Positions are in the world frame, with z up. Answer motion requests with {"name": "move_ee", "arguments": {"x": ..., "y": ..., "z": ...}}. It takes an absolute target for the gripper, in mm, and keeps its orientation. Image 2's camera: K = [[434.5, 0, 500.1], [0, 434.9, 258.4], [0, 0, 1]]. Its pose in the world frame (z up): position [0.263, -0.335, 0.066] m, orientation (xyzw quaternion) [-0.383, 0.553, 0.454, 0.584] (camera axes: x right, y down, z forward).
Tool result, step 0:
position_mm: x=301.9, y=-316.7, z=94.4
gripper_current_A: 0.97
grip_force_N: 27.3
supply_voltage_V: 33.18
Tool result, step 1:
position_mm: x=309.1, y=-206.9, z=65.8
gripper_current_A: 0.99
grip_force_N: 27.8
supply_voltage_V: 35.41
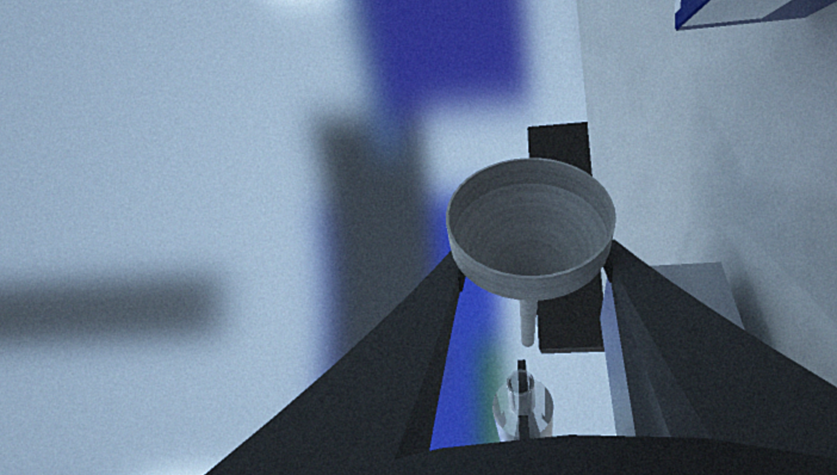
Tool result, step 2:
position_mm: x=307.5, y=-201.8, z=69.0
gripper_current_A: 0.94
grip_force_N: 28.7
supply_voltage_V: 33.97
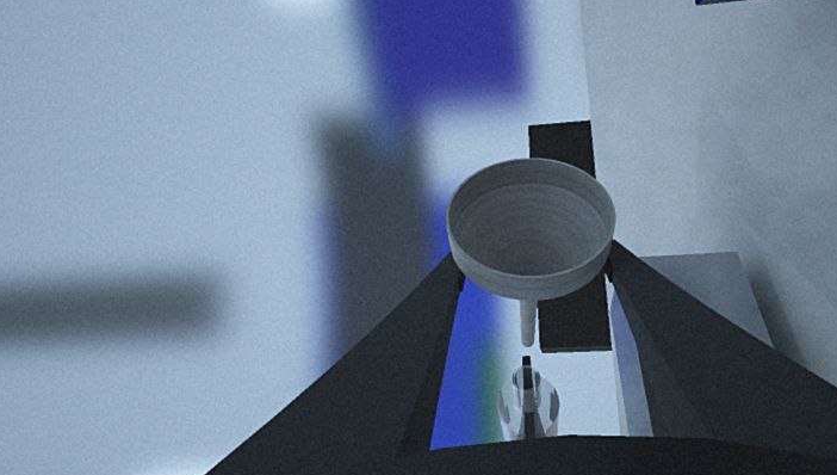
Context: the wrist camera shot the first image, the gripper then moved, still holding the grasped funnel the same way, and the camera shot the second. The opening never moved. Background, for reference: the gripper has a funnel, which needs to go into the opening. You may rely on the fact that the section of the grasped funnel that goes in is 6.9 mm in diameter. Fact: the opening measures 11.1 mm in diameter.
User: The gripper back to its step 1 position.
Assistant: {"name": "move_ee", "arguments": {"x": 309.1, "y": -206.9, "z": 65.8}}
